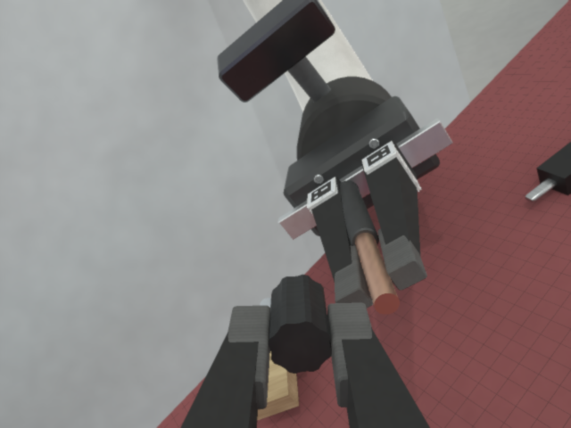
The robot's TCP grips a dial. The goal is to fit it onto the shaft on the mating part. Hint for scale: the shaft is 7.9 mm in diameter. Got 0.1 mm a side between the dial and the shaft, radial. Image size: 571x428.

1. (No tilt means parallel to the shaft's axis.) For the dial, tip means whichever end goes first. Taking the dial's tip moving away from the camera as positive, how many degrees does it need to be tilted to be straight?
-2°
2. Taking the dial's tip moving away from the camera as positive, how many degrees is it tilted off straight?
2°
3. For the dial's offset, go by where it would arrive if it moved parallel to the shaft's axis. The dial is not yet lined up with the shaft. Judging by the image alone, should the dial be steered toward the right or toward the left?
Toward the right
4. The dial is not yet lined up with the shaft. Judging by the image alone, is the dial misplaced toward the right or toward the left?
Toward the left
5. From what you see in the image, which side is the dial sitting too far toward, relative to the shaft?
The left
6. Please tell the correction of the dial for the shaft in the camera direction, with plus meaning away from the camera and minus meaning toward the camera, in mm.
+8.5 mm
